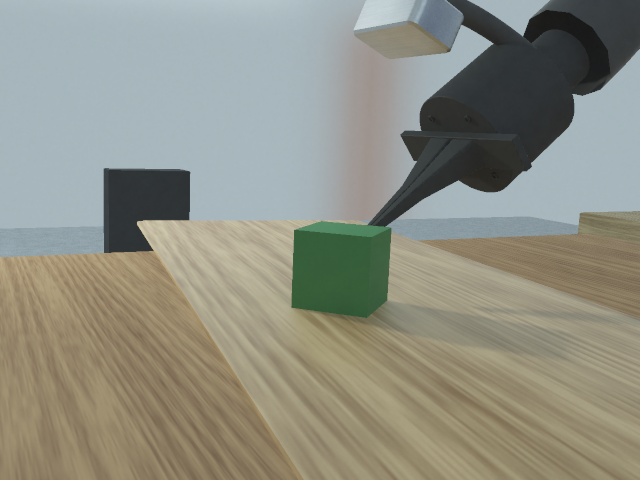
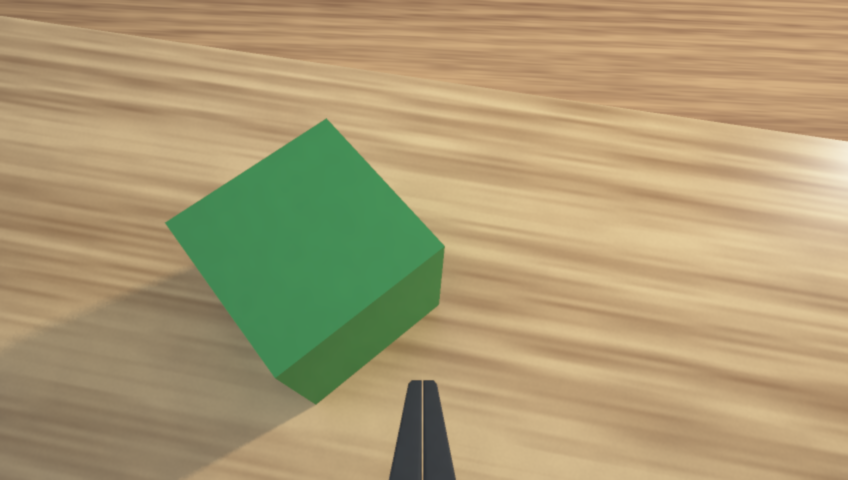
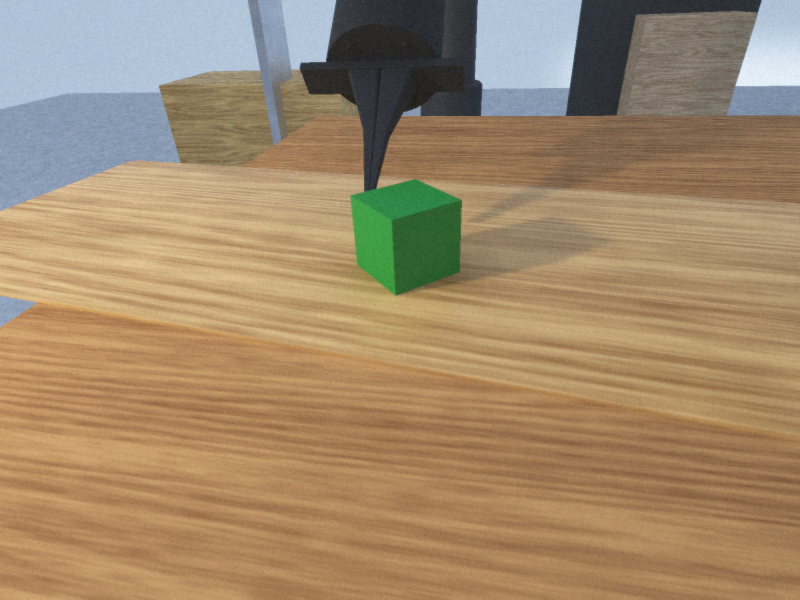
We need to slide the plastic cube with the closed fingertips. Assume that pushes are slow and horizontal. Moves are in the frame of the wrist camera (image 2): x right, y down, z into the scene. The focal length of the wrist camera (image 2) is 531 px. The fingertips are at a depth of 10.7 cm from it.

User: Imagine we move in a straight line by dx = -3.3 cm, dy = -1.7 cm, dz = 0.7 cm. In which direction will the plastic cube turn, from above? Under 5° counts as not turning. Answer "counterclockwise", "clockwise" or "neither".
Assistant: clockwise
